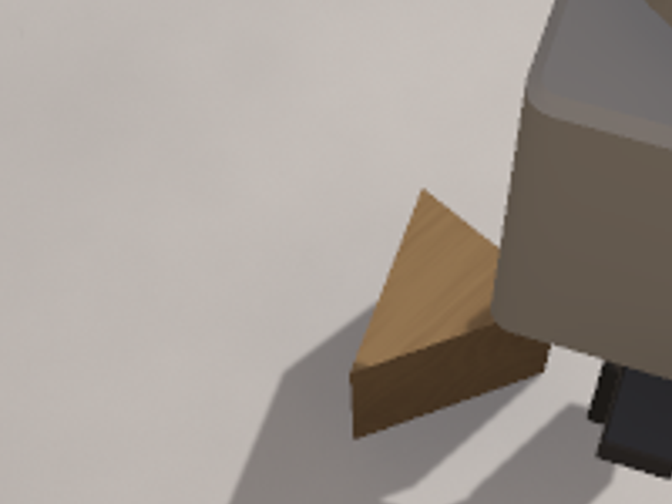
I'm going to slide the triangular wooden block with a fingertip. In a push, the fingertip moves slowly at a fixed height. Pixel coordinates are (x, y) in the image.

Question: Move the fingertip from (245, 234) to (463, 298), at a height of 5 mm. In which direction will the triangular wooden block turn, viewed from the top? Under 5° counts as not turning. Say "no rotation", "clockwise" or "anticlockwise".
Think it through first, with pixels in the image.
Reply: In the image, it goes mostly right.
The center of mass is at (442, 324). Projected to the push's height, it's at (440, 347).
The push's line passes above the center of mass.
Pushing right, above the center of mass, turns it clockwise.
Answer: clockwise
